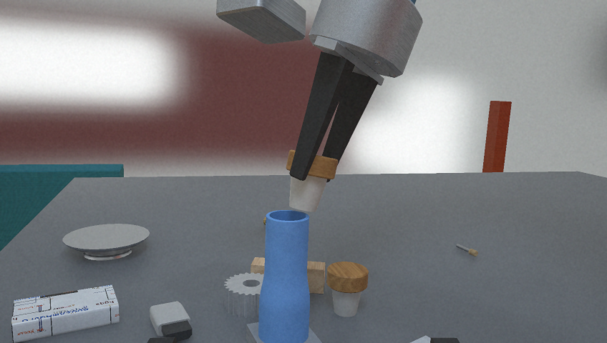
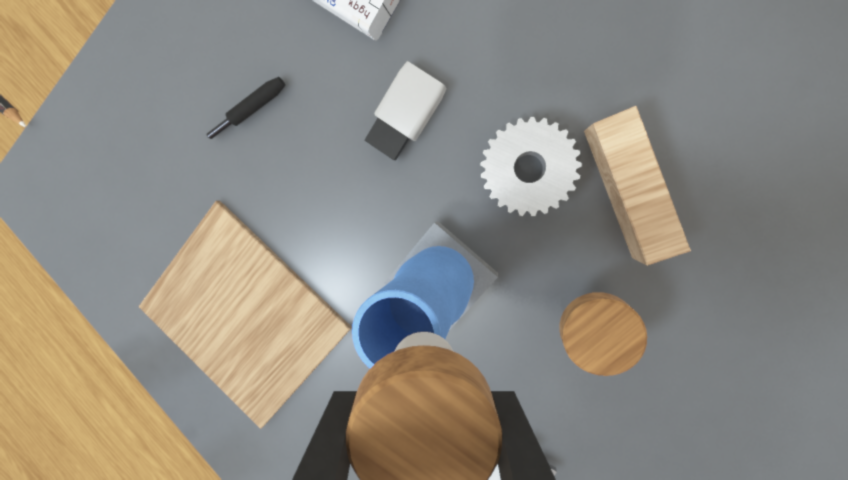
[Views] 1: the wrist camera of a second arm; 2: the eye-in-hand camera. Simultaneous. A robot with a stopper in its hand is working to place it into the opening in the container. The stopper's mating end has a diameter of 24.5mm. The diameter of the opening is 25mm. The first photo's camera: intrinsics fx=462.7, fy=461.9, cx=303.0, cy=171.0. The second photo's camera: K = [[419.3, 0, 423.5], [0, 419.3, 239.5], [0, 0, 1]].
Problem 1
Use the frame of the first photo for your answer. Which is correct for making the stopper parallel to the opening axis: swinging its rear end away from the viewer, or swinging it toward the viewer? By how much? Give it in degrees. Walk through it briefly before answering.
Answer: If it were straight, the stopper would be seen about 75° from end-on
It's seen about 83° from end-on
Its rear end leans 83 - 75 = 8° away from the viewer, so its tip points toward the viewer
Answer: 8° toward
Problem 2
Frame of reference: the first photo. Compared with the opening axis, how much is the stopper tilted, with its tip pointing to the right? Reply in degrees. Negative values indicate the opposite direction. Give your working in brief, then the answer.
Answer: Tip at (302, 208)
30 mm back along its center line: (311, 166)
If it were straight, that would be at (304, 165)
The difference has a component of 7.4 px to the right
At about 1.46 px/mm, that's 7.4 / 1.46 = 5.1 mm
Its rear end leans asin(5.1 / 30) = 10° that way, so its tip points to the left
Answer: -10
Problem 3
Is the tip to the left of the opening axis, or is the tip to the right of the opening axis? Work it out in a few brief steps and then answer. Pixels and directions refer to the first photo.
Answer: Tip at (302, 208), opening at (287, 215)
Gap along the axis ≈ 3.7 mm
Pushed straight in, it lands at (302, 213)
Its miss has a component of 14.5 px to the right
Scale that way ≈ 1.46 px/mm
Offset = 14.5 / 1.46 = 9.9 mm
Answer: right
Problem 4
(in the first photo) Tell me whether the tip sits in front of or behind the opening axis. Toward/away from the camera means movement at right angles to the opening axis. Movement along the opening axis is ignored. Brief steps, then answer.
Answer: The first photo: tip at (302, 208), opening at (287, 215)
The second photo: tip at (424, 360), opening at (395, 335)
Let g be the gap along the axis, d the offset away from the first photo's camera, and s the offset to the right in the first photo
s ≈ 10.0 mm
In the first photo it looks 5.1 mm out along the axis: 0.96 g + 0.27 d = 5.1
In the second photo it looks 0.5 mm out along the axis: 0.41 g - 0.83 d + 0.39 s = 0.5
Solving: g = 3.7 mm, d = 5.9 mm
Answer: behind
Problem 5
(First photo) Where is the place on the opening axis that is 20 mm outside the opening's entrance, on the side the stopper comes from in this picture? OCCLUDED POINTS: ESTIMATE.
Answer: (288, 186)
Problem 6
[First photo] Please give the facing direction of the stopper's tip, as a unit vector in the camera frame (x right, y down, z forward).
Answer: [-0.21, 0.98, 0.05]
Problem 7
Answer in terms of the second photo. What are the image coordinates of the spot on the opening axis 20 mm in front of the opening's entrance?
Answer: (376, 360)
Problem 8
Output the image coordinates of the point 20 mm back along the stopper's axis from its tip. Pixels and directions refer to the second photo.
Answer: (424, 397)
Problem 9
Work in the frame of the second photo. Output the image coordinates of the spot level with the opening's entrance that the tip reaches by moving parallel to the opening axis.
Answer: (426, 356)
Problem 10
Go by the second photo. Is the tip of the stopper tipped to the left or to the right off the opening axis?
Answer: left
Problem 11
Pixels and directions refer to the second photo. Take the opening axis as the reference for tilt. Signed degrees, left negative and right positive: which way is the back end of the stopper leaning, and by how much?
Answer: +11°
